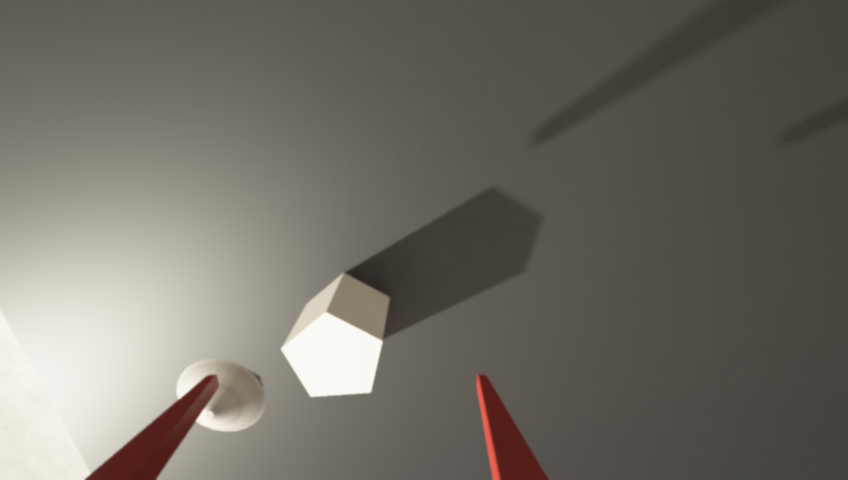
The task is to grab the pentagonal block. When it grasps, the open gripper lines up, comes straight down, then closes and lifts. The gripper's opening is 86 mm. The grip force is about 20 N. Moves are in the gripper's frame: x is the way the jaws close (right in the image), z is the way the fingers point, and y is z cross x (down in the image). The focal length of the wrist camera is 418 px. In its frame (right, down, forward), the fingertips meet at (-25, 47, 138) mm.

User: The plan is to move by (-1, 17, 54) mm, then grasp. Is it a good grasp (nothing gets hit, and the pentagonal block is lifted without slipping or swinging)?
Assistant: Yes

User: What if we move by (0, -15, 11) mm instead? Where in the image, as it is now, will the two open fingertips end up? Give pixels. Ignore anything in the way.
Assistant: (225, 325) and (475, 325)

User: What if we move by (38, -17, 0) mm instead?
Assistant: (330, 334) and (600, 334)

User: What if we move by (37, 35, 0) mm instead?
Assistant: (337, 462) and (576, 462)
